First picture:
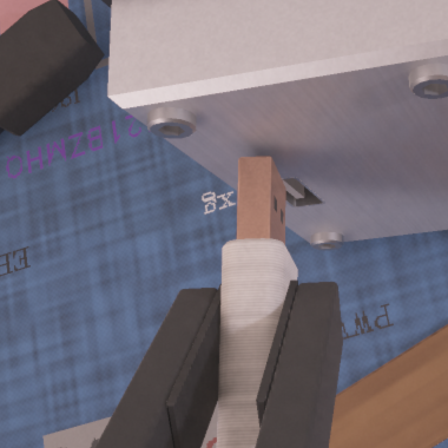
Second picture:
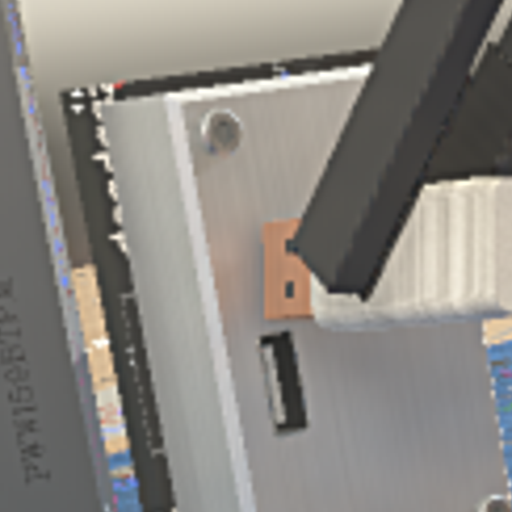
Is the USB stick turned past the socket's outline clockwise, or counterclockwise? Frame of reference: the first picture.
clockwise
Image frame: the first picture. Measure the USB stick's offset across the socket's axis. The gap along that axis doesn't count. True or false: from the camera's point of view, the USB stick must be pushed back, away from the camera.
True
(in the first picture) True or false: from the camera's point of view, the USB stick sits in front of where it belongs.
True
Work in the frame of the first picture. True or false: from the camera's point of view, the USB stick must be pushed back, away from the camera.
True
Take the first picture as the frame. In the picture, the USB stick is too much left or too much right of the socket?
Too much left
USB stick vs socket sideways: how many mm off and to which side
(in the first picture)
4.5 mm, left
